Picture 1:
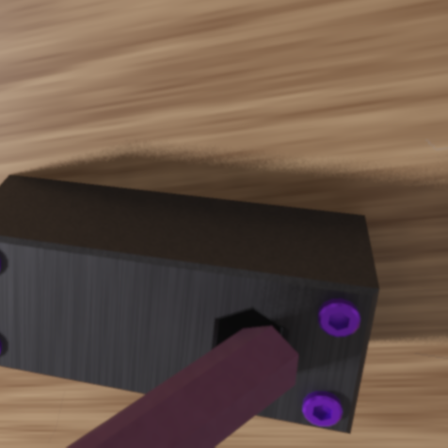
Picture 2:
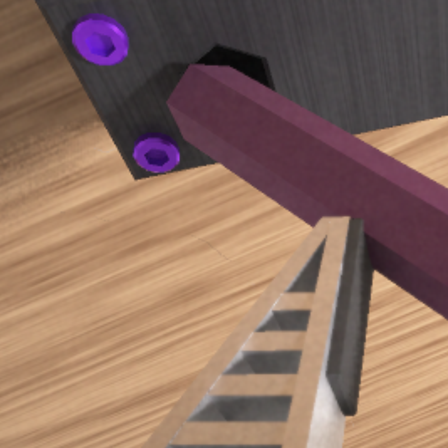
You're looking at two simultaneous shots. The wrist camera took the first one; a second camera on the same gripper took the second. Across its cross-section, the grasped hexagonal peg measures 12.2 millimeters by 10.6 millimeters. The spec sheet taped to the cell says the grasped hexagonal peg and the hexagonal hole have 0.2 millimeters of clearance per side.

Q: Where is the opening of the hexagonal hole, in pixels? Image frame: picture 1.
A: [249, 341]

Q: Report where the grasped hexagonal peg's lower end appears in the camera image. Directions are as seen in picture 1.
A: [269, 355]

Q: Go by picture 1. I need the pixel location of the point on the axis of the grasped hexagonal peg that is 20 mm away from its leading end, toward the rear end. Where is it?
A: [196, 408]

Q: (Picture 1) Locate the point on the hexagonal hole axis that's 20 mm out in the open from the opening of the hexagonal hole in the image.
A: [242, 411]

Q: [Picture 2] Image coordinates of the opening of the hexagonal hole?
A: [230, 87]

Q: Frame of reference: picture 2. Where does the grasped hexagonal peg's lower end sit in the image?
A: [205, 102]

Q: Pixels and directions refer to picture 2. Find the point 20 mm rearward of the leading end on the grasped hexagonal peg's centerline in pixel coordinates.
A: [293, 156]

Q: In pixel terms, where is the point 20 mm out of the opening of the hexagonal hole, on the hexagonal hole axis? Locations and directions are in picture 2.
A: [242, 175]

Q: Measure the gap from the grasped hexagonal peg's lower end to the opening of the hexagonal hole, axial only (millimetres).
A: 2.8

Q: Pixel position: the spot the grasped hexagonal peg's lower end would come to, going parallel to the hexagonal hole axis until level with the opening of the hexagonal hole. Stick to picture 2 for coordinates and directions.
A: [204, 91]

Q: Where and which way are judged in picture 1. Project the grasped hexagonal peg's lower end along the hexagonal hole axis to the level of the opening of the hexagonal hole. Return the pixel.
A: [270, 346]

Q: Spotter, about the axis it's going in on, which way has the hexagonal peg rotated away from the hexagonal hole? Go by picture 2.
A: Counterclockwise

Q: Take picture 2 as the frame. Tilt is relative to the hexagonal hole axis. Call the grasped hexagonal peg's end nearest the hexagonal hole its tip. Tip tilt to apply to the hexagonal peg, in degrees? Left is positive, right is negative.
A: -30°

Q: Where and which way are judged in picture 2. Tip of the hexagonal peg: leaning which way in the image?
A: Left

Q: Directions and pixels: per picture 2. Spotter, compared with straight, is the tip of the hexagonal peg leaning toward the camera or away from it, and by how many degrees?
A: Away from the camera, 10°
